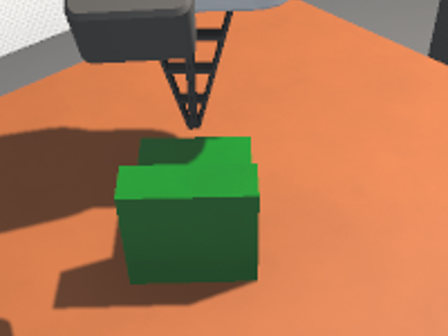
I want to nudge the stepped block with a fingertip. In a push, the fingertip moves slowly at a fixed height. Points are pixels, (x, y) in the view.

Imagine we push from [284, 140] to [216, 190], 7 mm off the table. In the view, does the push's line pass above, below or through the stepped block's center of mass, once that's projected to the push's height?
Above it

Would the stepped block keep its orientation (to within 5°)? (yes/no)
no
